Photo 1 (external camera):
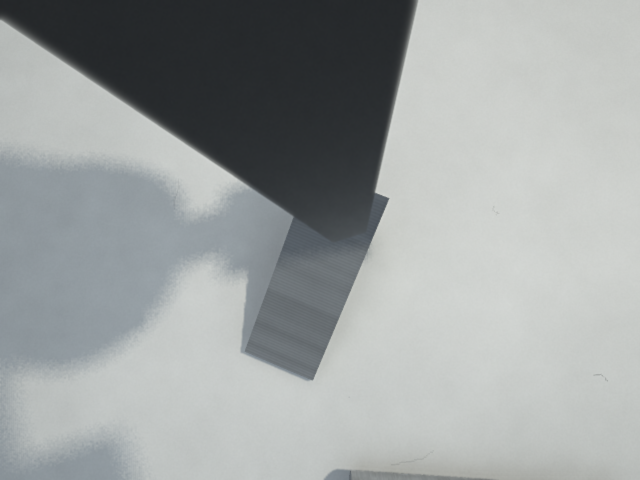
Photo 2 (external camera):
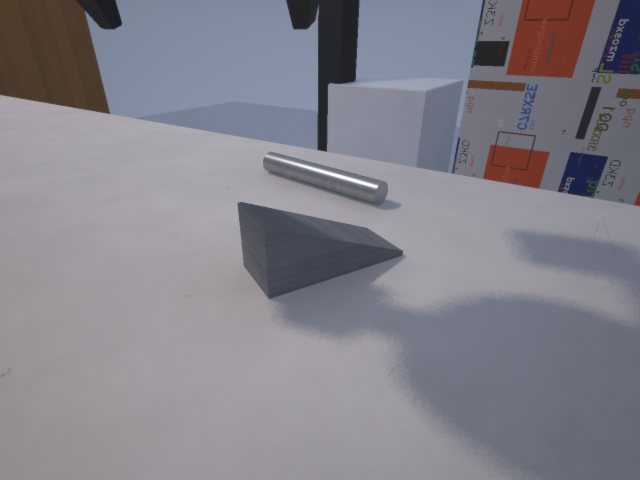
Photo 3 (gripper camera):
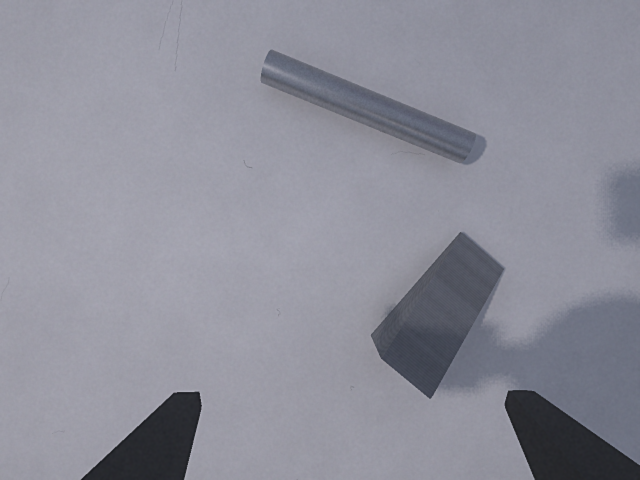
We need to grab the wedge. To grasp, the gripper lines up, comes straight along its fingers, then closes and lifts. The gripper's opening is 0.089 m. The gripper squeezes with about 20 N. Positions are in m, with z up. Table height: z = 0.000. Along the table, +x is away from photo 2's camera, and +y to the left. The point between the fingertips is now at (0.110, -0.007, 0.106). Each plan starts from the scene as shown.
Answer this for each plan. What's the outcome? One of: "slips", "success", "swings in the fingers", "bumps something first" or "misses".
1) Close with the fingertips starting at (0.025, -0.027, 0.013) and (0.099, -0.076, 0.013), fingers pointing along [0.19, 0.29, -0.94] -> bumps something first
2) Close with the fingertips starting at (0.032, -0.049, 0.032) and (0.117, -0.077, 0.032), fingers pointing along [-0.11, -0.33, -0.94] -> misses
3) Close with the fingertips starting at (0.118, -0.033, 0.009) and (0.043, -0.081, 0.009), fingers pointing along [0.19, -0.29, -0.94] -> success
